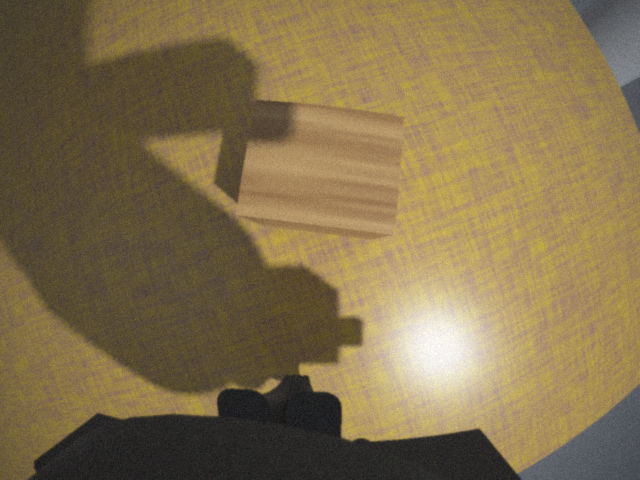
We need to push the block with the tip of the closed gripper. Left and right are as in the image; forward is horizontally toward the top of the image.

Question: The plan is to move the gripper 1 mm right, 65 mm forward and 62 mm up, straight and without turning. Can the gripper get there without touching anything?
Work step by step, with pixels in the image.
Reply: Path of the gripper's tip: (297, 385) to (265, 140)
Height above the table: 8 mm to 71 mm
Nothing is in the way.
Answer: Yes

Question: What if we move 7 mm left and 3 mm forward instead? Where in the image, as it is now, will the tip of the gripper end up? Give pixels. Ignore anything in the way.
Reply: (277, 378)
